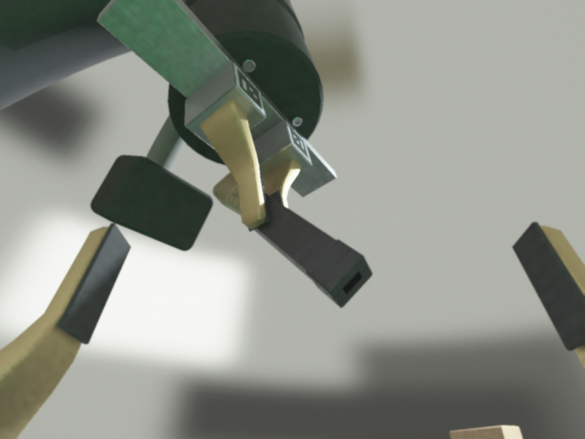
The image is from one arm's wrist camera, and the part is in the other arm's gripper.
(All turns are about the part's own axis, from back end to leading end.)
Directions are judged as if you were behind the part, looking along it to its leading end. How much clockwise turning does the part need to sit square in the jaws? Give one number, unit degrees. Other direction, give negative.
+14.2
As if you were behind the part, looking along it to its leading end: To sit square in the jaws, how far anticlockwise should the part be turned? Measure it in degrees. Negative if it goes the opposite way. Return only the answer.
-14.2
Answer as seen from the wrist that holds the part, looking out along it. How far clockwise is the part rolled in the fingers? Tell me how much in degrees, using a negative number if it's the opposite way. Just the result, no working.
-14.2
